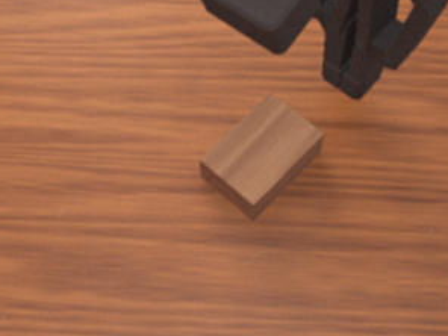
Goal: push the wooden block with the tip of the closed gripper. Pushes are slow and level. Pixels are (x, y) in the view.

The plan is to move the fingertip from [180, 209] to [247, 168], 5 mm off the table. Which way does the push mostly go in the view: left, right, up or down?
right

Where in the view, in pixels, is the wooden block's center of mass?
[262, 155]

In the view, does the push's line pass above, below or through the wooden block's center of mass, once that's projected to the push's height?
Through it

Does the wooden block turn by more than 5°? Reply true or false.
false
